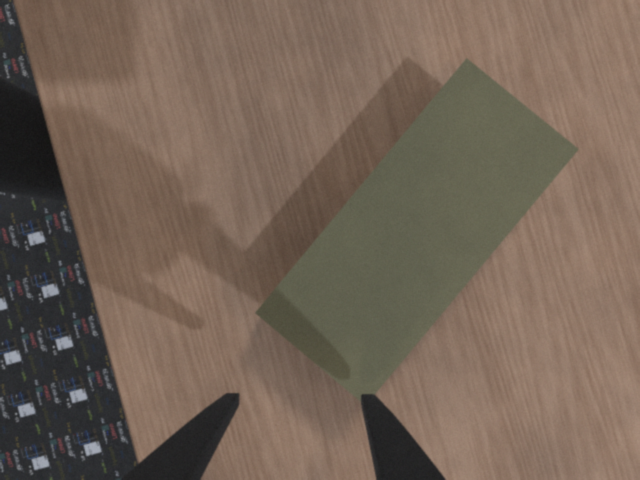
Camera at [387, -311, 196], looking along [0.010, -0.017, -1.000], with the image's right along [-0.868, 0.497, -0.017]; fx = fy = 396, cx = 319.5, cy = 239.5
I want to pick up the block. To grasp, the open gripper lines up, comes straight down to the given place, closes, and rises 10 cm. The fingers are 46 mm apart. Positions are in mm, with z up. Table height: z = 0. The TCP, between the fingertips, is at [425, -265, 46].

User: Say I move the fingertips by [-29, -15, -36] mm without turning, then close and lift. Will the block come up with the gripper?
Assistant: No.
